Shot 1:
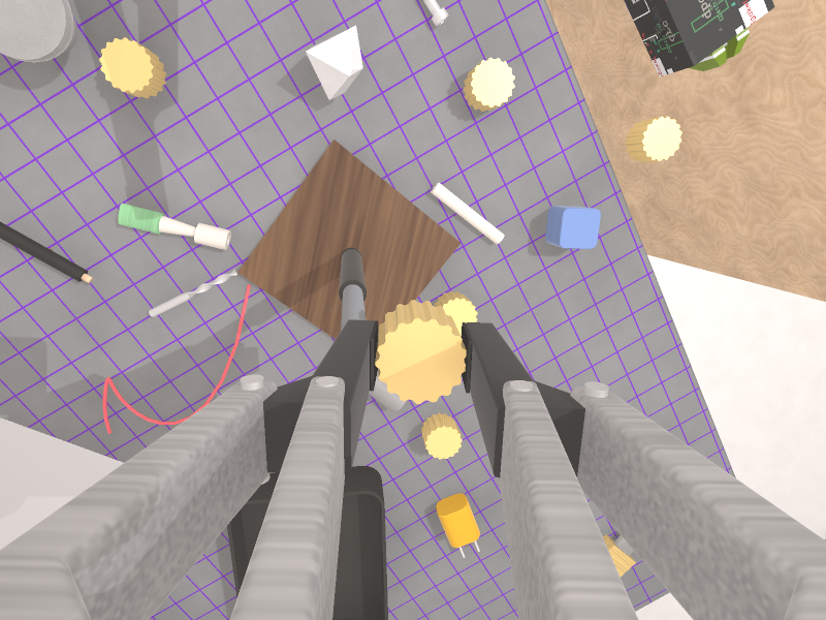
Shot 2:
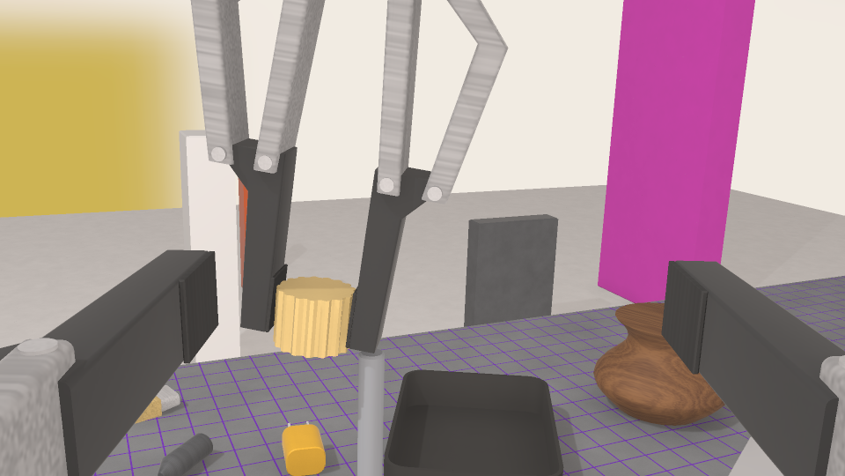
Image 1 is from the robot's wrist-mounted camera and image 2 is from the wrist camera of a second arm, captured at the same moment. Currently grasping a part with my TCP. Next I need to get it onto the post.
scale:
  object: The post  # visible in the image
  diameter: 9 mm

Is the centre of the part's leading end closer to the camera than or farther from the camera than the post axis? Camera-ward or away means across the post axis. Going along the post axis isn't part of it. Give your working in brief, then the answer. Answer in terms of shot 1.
Shot 1: leading end at (417, 339), post at (354, 338)
Shot 2: leading end at (312, 342), post at (371, 352)
Let g be the gap along the axis, d the offset away from shot 1's camera, and s the offset to the right in shot 1
s ≈ 20.1 mm
In shot 1 it looks 1.0 mm out along the axis: 0.32 g + 0.93 d - 0.19 s = 1.0
In shot 2 it looks 3.1 mm out along the axis: 0.92 g + 0.38 d - 0.02 s = 3.1
Solving: g = 1.9 mm, d = 4.5 mm
Answer: Farther
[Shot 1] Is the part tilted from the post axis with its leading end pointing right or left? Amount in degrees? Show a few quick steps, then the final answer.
Leading end at (417, 339)
10 mm back along its center line: (419, 350)
If it were straight, that would be at (421, 349)
The difference has a component of 2.4 px left
At about 3.23 px/mm, that's 2.4 / 3.23 = 0.7 mm
Its tail end leans asin(0.7 / 10) = 4° that way, so its leading end points right
Answer: Right, 4 degrees
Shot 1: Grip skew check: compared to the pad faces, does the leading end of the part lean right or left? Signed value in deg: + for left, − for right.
3
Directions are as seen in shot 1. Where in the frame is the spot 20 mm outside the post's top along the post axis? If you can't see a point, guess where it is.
(355, 361)
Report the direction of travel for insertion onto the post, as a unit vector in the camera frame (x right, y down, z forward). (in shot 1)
[-0.12, -0.27, 0.95]
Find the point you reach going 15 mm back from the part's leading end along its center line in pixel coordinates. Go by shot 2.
(315, 301)
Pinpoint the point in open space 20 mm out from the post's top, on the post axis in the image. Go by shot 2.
(372, 296)
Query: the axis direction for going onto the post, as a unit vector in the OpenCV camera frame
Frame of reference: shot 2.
[-0.03, 0.97, 0.25]
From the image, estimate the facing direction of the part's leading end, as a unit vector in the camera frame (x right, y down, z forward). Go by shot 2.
[-0.11, 0.97, 0.23]
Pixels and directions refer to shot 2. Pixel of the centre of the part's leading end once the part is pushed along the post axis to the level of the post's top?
(312, 348)
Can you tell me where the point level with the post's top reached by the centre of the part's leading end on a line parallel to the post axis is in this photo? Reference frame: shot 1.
(416, 337)
